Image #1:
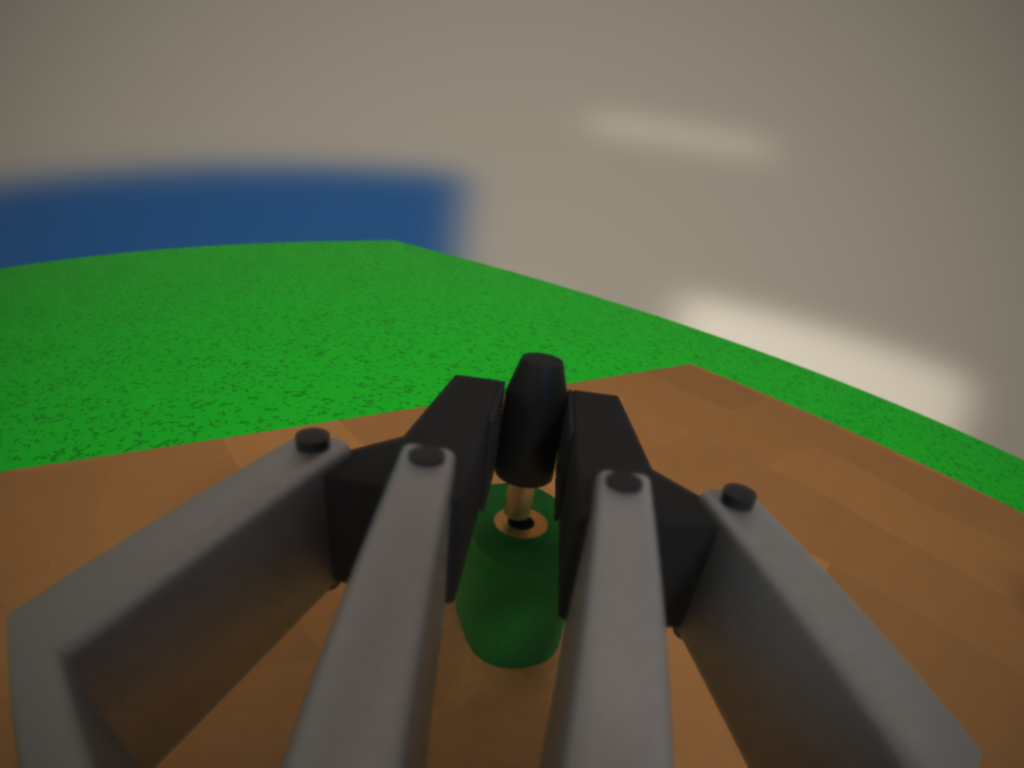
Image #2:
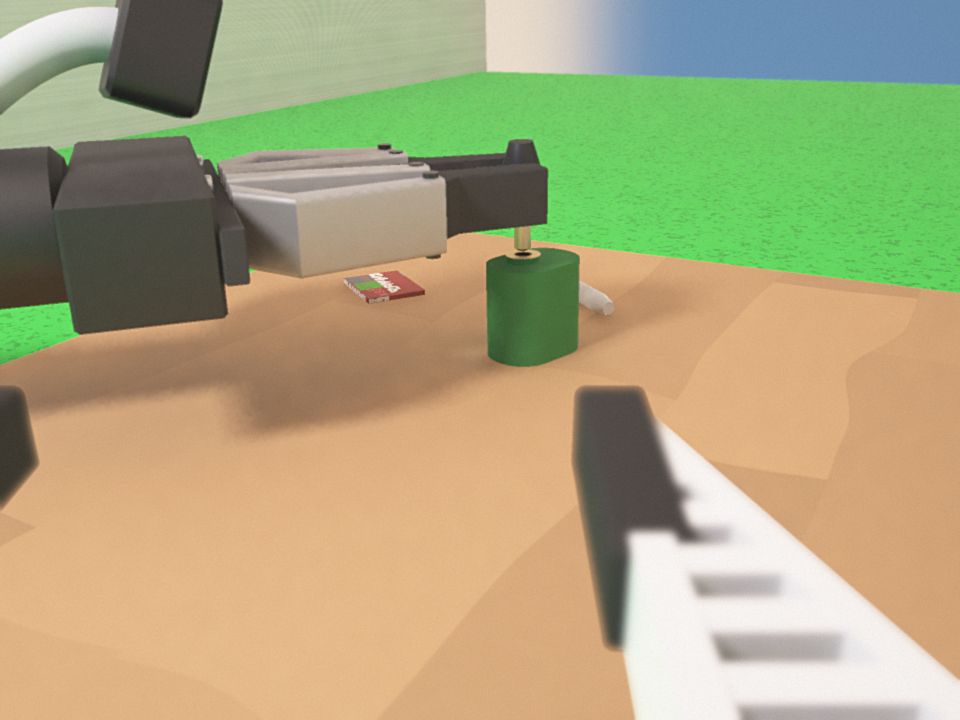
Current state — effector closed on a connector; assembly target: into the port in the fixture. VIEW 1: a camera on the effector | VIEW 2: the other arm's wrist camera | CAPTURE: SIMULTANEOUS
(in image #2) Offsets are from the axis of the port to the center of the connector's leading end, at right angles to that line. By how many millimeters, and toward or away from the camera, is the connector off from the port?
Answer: 1 mm away from the camera.
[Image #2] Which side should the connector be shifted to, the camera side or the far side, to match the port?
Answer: The camera side, 1 mm.
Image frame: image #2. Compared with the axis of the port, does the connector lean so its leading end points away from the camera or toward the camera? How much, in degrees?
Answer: away, 2°
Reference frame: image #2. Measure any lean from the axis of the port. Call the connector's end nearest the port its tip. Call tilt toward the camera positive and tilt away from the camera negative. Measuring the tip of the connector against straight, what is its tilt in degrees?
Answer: -2°
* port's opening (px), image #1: (520, 522)
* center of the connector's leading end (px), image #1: (516, 515)
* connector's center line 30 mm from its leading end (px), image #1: (538, 384)
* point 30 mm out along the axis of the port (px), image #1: (539, 390)
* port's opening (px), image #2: (523, 254)
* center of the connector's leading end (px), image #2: (522, 249)
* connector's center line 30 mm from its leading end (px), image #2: (521, 157)
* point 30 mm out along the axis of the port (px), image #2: (522, 161)
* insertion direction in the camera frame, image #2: [0.02, 0.93, 0.37]
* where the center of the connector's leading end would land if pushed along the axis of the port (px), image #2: (522, 253)
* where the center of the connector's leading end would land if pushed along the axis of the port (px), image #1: (515, 520)
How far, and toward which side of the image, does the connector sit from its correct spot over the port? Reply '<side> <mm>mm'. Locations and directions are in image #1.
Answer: left 1mm
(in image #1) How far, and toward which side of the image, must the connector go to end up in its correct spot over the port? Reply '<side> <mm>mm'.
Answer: right 1mm
